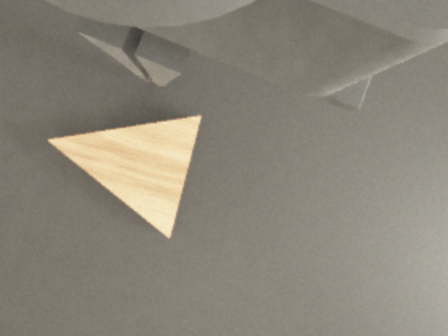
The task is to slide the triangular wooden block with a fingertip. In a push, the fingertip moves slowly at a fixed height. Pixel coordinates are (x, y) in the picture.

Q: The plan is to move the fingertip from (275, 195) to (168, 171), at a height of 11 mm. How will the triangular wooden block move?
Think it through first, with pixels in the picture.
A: In the picture, it goes mostly left.
The center of mass is at (139, 164).
The push's line passes through the center of mass.
Pushing left, through the center of mass, slides it with almost no turn.
Answer: It slides along with almost no turn.
